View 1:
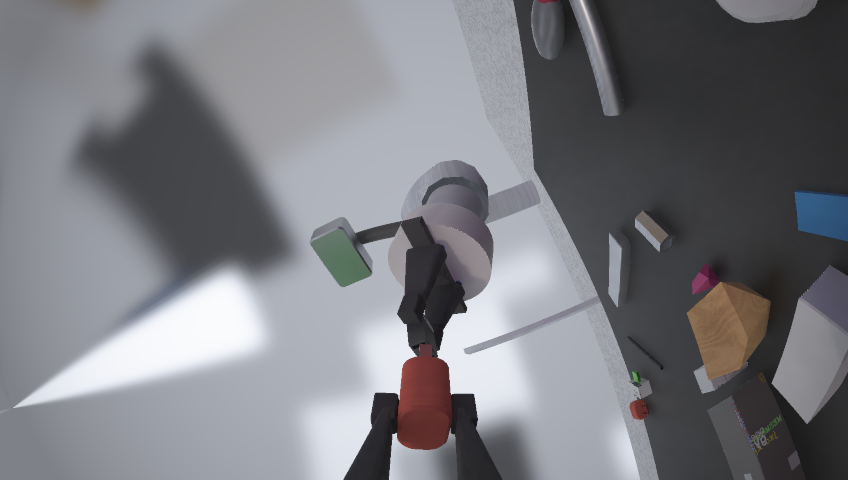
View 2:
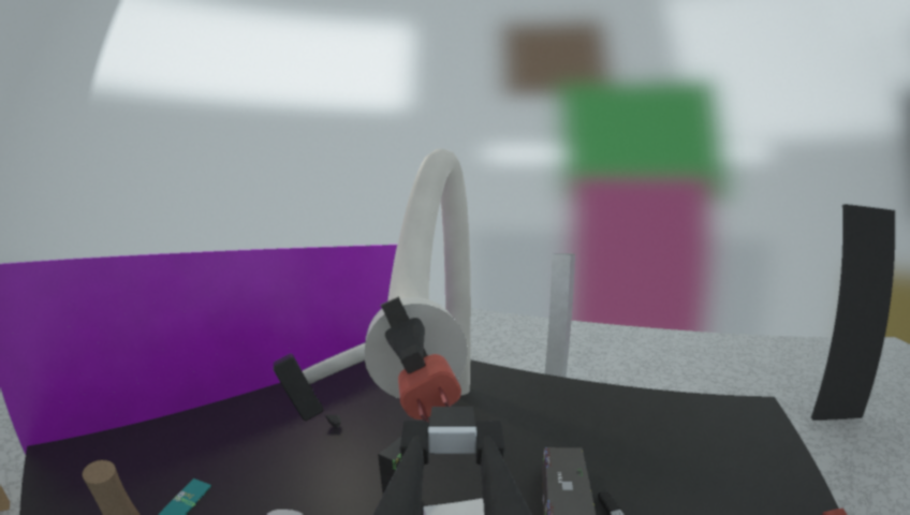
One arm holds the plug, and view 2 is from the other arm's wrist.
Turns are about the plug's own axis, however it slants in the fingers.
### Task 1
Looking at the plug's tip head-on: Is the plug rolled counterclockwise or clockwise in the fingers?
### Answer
counterclockwise
